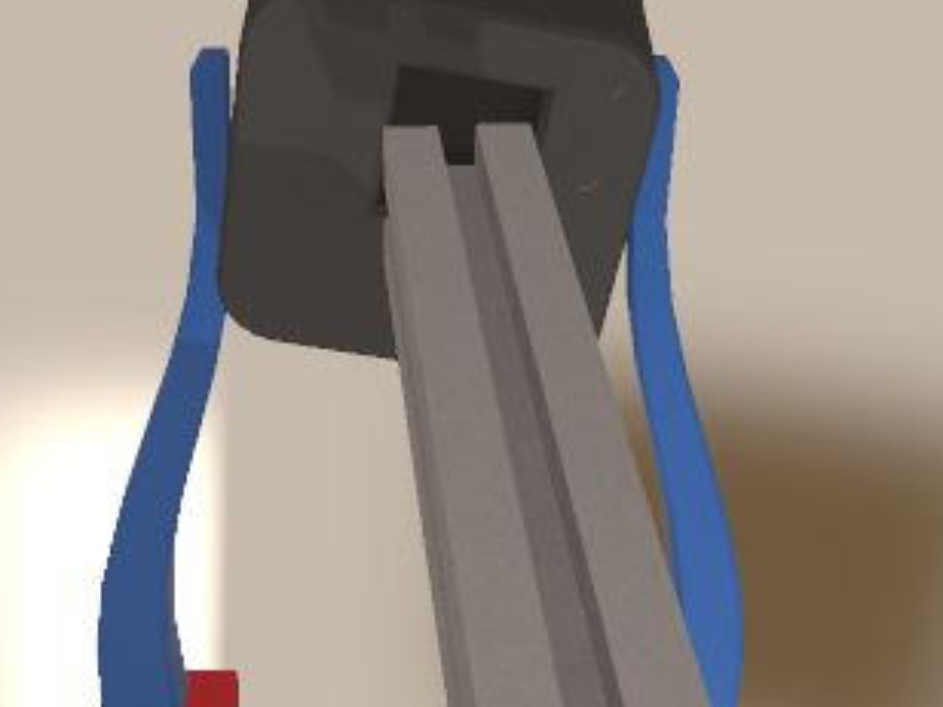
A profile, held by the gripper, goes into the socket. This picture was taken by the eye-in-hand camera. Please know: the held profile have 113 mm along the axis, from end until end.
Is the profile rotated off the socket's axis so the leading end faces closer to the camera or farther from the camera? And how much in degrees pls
1° farther
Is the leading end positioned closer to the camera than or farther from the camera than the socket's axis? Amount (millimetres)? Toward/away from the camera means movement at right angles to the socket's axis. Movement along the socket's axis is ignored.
0.7 mm closer
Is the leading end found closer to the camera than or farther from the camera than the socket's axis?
closer
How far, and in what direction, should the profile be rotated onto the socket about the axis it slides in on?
10 degrees clockwise
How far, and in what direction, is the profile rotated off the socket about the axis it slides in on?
10 degrees counterclockwise
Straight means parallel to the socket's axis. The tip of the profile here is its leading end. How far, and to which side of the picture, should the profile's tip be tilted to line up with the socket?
5° to the right
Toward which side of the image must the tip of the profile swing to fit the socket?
Right
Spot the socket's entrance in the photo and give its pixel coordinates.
(459, 152)
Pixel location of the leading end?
(455, 196)
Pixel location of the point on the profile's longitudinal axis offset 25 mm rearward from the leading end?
(480, 310)
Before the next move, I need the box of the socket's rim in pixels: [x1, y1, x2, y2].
[376, 67, 546, 231]
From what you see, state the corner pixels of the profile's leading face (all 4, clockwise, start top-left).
(383, 127), (529, 123), (523, 261), (384, 266)
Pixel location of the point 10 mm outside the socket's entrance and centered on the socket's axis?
(459, 193)
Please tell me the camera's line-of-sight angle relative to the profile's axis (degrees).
25
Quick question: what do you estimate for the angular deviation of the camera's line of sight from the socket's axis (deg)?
24
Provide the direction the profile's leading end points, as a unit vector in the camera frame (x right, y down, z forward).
[-0.08, -0.68, 0.73]
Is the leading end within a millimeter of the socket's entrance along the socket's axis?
no
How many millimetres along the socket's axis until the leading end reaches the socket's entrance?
12.3 mm
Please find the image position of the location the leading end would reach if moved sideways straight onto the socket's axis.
(459, 203)
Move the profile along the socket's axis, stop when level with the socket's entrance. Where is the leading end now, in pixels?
(454, 145)
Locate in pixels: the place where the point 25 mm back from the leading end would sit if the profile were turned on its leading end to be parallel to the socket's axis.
(456, 316)
